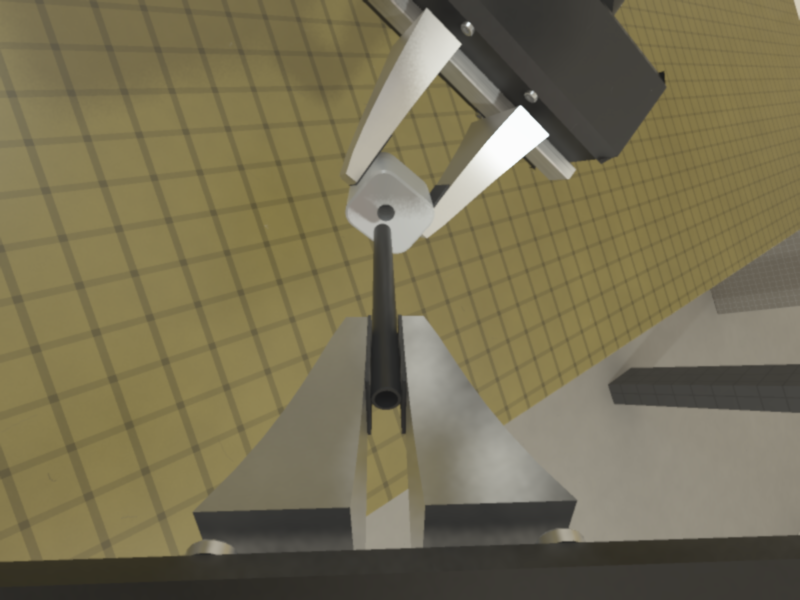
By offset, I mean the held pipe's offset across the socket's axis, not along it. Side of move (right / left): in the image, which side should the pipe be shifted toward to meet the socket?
Right

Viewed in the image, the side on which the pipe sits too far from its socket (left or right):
Left

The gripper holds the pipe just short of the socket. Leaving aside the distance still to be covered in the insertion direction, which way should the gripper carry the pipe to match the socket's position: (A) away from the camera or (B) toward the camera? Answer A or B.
B

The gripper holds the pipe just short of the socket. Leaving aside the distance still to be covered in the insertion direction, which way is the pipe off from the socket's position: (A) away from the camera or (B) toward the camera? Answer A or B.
A

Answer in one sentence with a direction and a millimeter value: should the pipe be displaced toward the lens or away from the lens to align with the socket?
It should be displaced 3 mm toward the lens.
